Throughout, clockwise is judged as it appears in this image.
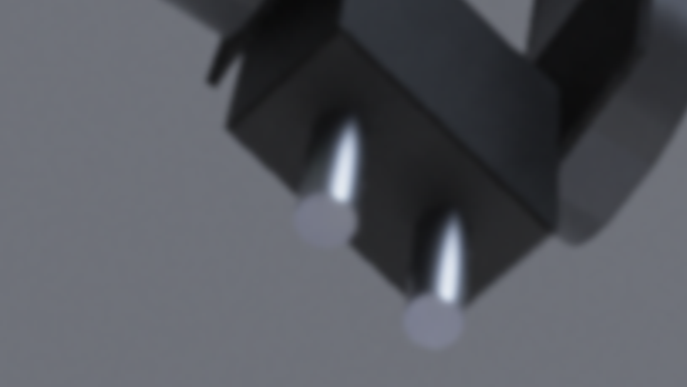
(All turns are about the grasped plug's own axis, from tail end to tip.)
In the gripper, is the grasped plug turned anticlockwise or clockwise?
clockwise
